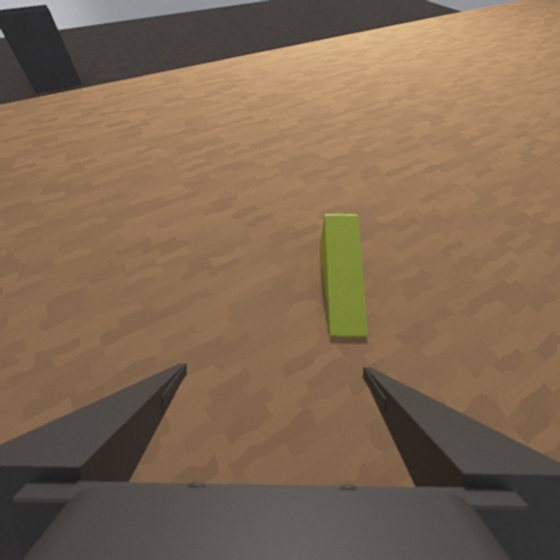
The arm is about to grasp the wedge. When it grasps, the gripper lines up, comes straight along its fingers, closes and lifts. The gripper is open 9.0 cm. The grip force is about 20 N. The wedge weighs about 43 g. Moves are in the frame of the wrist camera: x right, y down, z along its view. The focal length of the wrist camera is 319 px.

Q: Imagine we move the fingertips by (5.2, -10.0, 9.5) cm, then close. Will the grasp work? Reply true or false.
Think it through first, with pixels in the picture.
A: Open fingertips: (285, 212) and (396, 214)
Their height above the table: 3.8 cm
Way in: clear.
Between the pads: nothing. They close 0.4 cm short of it.
Answer: false

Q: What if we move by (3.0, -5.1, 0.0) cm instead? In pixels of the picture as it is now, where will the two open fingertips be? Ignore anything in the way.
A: (245, 269) and (420, 272)

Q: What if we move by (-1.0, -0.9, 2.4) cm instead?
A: (181, 342) and (334, 345)

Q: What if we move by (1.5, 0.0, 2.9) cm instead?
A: (225, 355) and (374, 358)

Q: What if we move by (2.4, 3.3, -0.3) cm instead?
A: (233, 434) and (411, 438)
